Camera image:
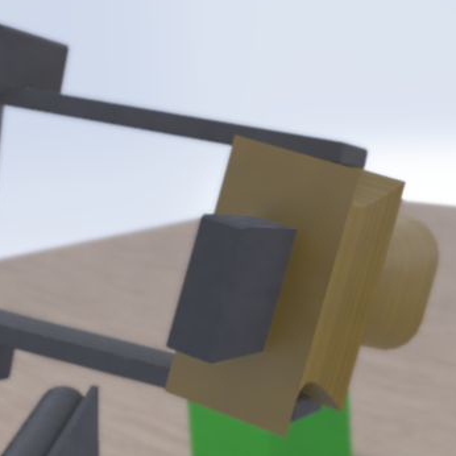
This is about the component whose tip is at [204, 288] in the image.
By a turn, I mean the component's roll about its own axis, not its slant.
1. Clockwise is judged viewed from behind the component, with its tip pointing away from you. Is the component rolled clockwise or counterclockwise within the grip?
Counterclockwise

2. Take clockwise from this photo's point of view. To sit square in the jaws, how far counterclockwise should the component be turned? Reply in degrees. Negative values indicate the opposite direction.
5.6
